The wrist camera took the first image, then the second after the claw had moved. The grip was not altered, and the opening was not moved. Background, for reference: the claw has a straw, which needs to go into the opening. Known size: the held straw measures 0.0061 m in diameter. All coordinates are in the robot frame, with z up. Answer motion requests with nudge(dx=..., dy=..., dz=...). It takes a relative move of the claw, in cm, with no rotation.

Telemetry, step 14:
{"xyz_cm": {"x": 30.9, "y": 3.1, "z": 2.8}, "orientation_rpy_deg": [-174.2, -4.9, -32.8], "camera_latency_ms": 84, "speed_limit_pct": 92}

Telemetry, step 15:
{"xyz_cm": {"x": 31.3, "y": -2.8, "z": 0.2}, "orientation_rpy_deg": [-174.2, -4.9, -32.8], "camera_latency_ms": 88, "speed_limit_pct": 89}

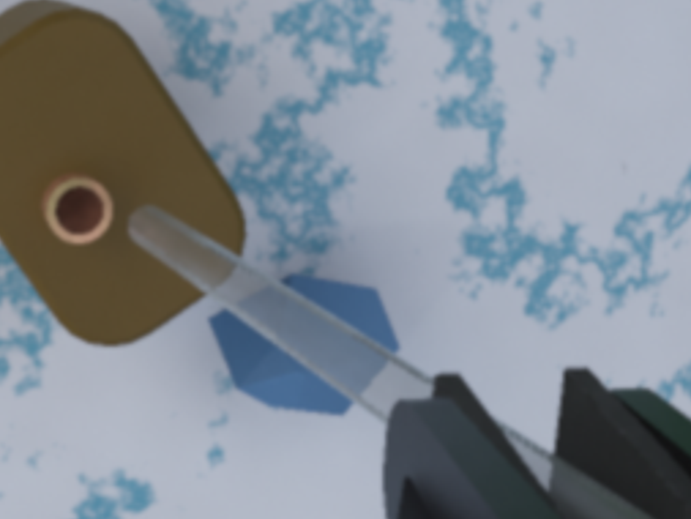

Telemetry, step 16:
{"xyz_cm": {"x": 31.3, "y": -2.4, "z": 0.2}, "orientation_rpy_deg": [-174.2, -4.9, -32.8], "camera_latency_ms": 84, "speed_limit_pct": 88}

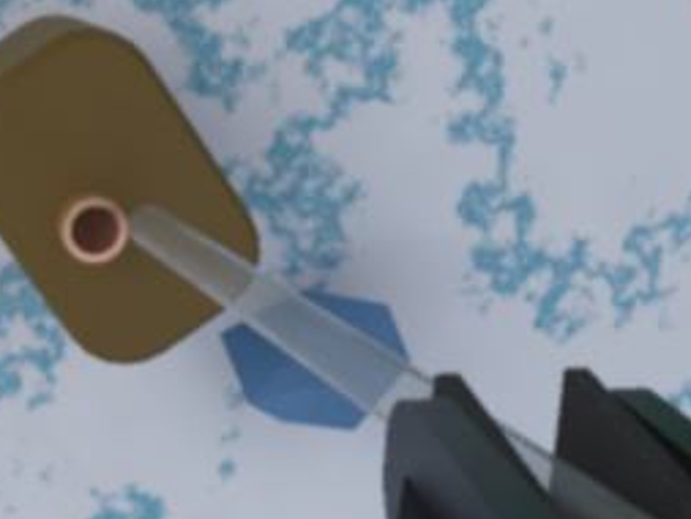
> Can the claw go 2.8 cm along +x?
nudge(dx=2.8, dy=0.0, dz=0.0)
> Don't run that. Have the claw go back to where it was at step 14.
nudge(dx=-0.4, dy=5.5, dz=2.6)
